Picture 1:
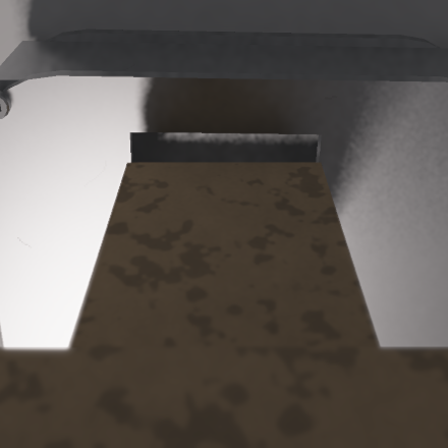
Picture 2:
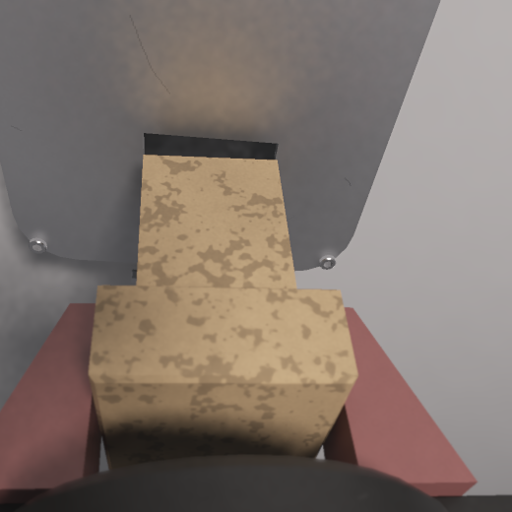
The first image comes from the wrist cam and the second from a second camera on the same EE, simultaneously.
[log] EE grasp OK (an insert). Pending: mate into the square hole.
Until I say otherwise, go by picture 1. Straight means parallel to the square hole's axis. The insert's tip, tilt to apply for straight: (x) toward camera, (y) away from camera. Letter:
x
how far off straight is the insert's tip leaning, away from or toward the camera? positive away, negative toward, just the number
+3°
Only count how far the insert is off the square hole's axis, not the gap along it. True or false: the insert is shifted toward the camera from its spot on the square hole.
False
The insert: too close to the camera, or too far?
Too far
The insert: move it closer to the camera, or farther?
Closer
